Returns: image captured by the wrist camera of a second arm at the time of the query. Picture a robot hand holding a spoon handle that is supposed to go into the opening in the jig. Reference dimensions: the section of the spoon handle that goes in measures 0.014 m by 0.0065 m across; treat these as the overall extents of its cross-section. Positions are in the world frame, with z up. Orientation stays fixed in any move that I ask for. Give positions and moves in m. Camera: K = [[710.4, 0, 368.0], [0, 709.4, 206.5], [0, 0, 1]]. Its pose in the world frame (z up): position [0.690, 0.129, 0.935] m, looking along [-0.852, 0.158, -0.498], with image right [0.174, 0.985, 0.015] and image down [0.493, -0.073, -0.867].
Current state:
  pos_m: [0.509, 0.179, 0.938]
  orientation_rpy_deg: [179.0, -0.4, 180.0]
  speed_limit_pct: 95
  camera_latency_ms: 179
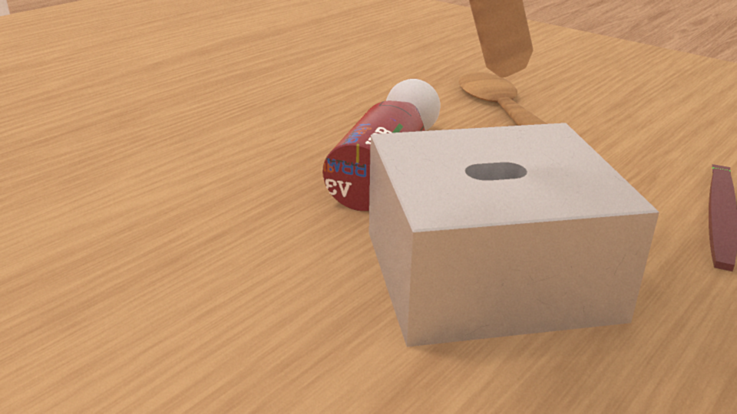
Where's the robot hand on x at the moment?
0.509
